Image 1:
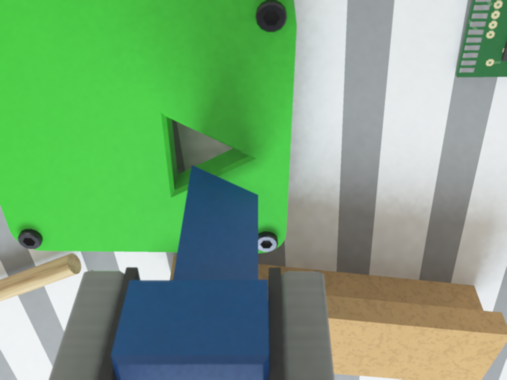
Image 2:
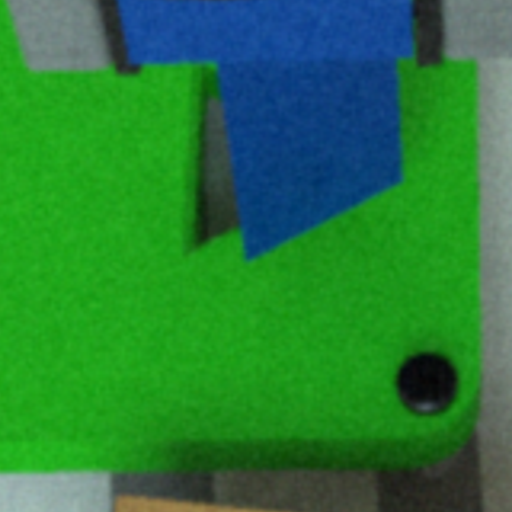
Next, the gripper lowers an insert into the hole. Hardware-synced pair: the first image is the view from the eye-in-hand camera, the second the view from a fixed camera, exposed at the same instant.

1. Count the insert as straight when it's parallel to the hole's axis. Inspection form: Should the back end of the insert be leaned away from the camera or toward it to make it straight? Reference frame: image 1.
The back end should be leaned 2° away from the camera.
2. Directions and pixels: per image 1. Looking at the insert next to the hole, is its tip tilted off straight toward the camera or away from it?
Its tip is tilted off away from the camera.
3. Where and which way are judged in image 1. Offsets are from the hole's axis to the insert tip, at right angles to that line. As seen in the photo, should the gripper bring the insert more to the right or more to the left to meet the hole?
It should bring it more to the left.
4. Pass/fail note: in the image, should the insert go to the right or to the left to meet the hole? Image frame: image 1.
To the left
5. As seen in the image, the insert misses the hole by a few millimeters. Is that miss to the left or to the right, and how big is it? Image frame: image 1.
To the right, 6.0 mm
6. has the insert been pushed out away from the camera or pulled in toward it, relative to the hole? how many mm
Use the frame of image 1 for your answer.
pushed out away from the camera, 6.7 mm
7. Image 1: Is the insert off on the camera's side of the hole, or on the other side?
the other side
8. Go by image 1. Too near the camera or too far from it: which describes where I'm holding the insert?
Too far from it.
